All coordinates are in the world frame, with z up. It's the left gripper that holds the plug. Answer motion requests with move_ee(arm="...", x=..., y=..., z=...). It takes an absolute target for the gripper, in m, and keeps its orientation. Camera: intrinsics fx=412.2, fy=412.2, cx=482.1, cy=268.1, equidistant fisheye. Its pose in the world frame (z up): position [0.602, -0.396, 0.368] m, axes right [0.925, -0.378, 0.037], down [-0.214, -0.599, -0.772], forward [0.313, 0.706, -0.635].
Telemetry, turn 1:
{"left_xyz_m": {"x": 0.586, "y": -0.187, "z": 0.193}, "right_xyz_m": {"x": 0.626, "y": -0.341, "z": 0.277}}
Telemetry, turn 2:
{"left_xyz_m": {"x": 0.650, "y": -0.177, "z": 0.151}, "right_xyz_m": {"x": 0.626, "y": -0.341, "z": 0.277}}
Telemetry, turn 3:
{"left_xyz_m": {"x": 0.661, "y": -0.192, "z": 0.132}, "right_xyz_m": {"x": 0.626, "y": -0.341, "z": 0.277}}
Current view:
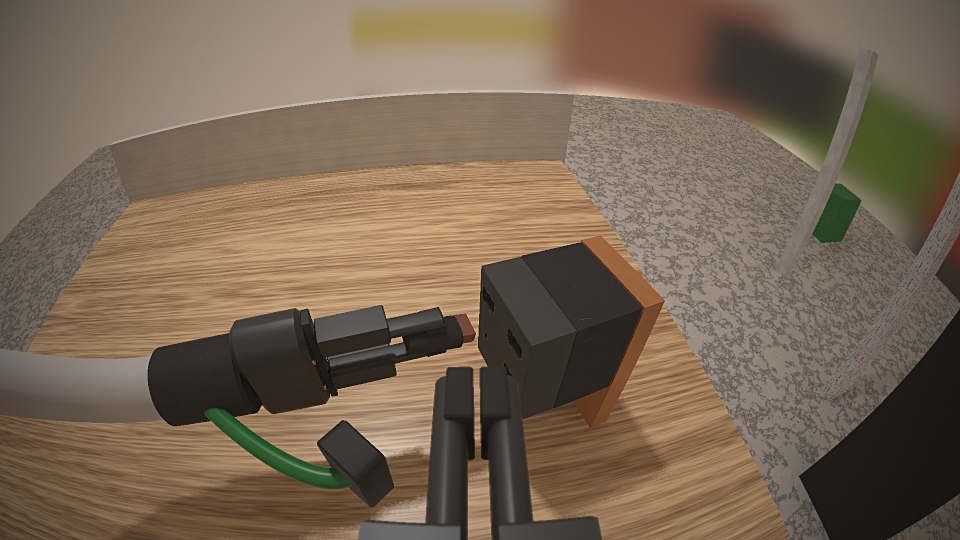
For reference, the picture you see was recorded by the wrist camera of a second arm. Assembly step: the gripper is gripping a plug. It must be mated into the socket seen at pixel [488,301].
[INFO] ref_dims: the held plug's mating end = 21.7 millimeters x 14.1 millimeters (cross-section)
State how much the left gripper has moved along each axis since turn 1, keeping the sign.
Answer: {"x": 0.075, "y": -0.005, "z": -0.061}
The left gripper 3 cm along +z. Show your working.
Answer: Now at {"x": 0.661, "y": -0.192, "z": 0.132}
Move by {"x": 0.000, "y": 0.000, "z": 0.030}
x: 0.661 + 0.000 = 0.661
y: -0.192 + 0.000 = -0.192
z: 0.132 + 0.030 = 0.162
So: move_ee(arm="left", x=0.661, y=-0.192, z=0.162)
